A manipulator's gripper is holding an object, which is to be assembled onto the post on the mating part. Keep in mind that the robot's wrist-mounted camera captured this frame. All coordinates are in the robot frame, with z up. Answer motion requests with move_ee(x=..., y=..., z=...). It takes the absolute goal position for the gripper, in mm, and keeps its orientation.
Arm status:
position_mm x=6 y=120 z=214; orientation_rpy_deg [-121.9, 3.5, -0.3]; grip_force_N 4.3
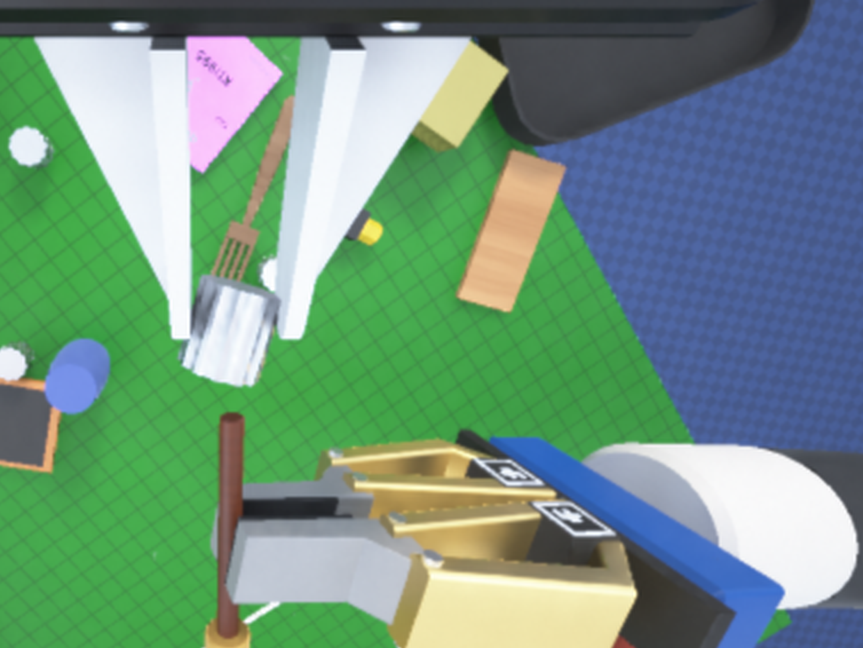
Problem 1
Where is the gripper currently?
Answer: x=6 y=120 z=214
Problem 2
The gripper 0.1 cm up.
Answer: move_ee(x=6, y=120, z=215)
